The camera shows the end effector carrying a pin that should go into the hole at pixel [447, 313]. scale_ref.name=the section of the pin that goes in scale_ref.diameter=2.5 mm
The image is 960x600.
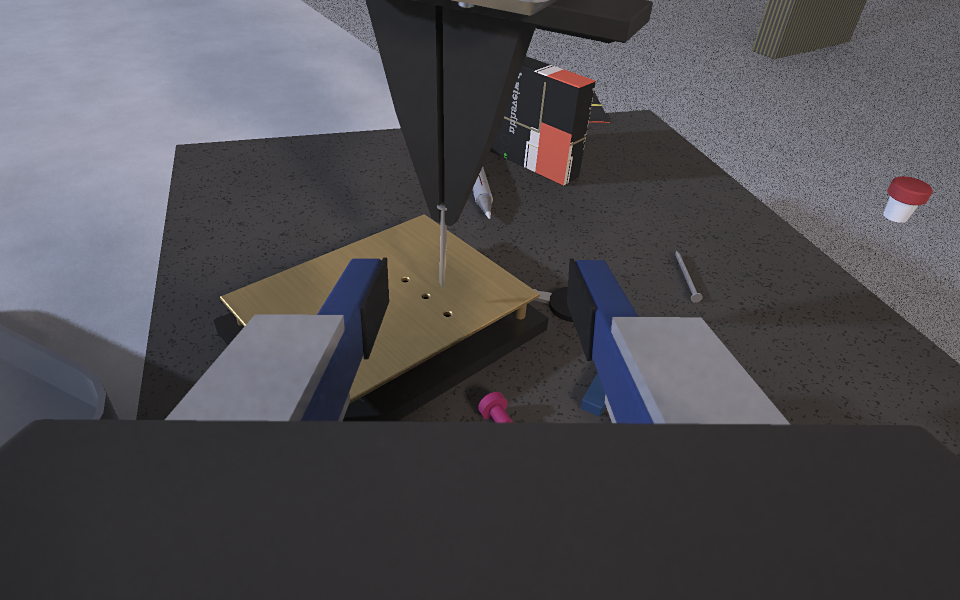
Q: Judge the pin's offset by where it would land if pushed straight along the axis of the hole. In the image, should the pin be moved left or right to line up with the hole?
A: Right

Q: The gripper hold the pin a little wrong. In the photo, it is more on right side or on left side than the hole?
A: Left side

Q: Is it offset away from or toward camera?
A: Away

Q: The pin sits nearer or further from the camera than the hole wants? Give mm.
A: Further, 6.0 mm.

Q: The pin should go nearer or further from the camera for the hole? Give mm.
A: Nearer, 6.0 mm.
